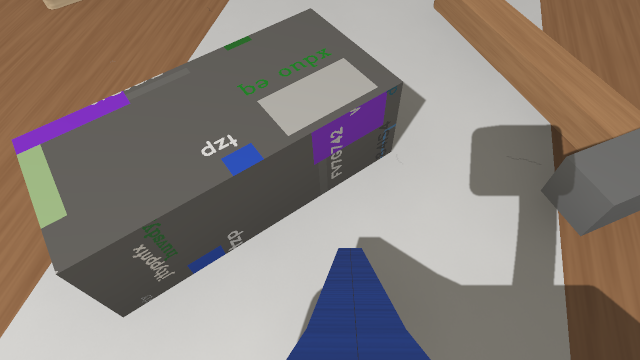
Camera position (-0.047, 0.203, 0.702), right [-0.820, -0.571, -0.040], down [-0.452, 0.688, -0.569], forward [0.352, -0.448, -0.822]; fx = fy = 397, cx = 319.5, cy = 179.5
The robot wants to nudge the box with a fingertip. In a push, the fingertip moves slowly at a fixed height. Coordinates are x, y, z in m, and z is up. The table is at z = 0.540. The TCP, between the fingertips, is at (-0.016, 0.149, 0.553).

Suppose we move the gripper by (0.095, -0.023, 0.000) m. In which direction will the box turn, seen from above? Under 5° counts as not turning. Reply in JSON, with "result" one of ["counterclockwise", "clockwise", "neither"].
{"result": "counterclockwise"}
